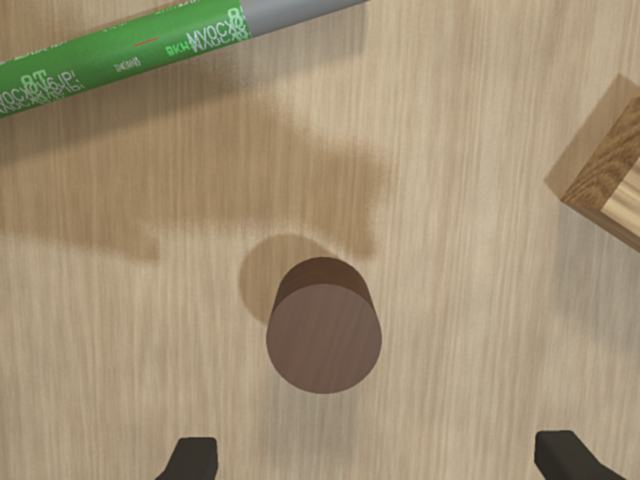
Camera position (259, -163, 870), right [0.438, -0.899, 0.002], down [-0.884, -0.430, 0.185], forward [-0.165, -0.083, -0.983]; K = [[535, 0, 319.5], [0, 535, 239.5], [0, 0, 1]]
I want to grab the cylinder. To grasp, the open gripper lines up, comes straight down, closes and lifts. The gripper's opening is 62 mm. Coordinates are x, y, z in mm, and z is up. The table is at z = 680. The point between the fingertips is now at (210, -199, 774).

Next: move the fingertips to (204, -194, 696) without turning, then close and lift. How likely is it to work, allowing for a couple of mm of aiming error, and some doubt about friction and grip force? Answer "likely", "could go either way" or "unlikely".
likely

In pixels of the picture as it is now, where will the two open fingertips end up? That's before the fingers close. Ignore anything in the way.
(240, 329) and (422, 325)

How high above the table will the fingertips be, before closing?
16 mm
